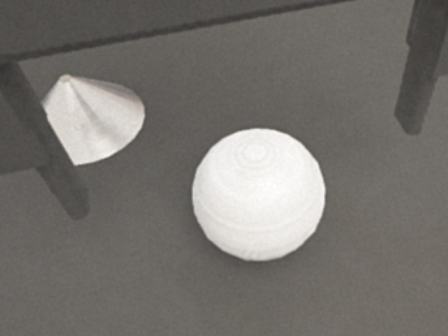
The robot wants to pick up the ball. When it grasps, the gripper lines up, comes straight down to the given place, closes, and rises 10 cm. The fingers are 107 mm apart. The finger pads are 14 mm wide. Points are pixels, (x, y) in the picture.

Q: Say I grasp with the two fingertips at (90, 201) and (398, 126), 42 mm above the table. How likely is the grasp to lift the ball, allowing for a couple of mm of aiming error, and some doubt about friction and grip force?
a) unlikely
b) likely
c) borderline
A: a
